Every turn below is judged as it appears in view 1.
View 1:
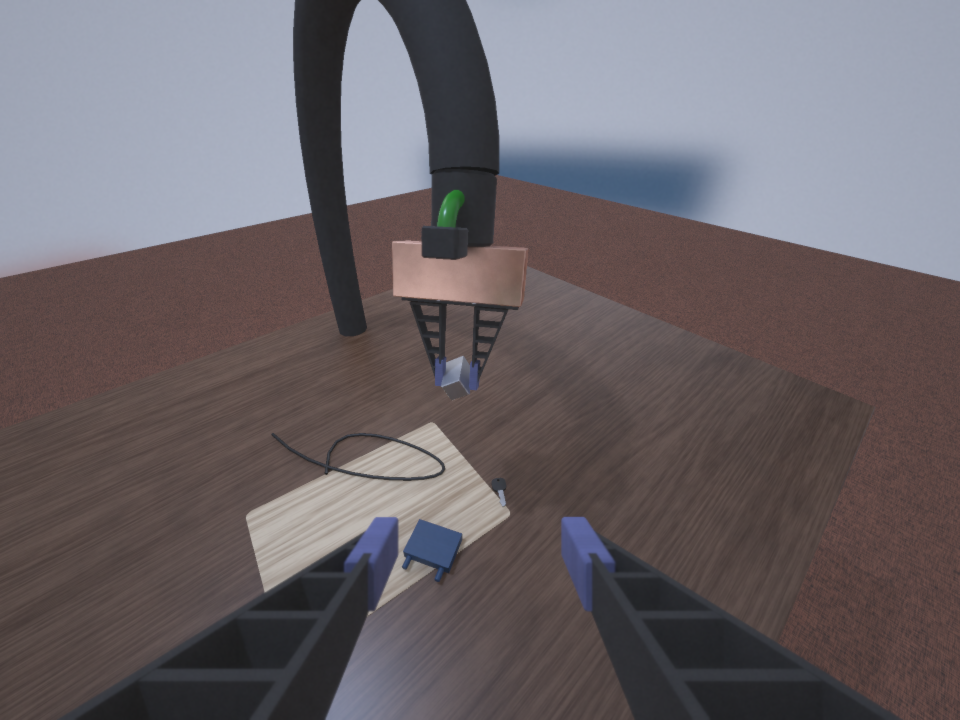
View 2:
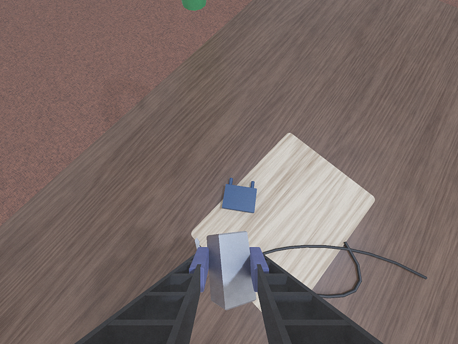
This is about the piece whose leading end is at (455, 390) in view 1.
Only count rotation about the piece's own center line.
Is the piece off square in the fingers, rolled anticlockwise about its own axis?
Yes
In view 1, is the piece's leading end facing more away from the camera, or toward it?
Toward
